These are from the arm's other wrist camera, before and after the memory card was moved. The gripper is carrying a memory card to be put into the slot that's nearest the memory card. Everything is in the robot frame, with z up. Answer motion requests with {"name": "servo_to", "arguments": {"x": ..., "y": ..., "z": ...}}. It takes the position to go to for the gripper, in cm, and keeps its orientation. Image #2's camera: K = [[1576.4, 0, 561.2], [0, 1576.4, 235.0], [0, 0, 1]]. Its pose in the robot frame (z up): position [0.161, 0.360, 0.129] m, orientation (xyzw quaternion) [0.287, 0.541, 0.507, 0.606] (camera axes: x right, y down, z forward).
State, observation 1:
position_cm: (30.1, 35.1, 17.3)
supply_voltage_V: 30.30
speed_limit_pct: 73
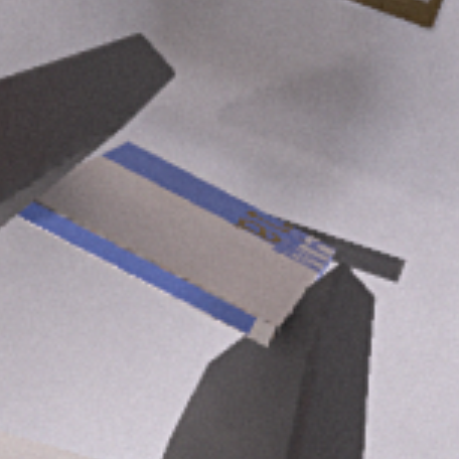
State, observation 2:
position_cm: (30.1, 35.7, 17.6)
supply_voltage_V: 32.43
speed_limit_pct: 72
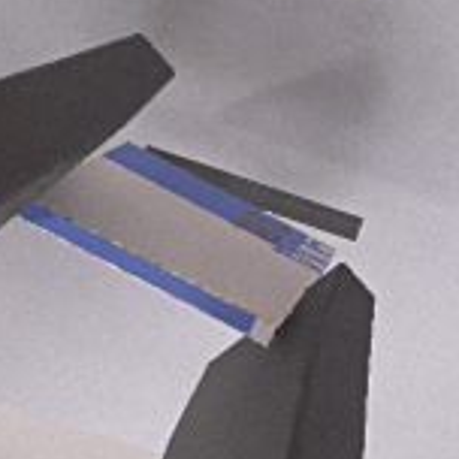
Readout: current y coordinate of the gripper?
35.7

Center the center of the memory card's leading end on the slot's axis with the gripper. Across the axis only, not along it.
{"name": "servo_to", "arguments": {"x": 30.1, "y": 35.9, "z": 17.7}}

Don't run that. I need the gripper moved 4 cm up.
{"name": "servo_to", "arguments": {"x": 30.1, "y": 35.7, "z": 21.6}}

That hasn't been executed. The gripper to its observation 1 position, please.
{"name": "servo_to", "arguments": {"x": 30.1, "y": 35.1, "z": 17.3}}
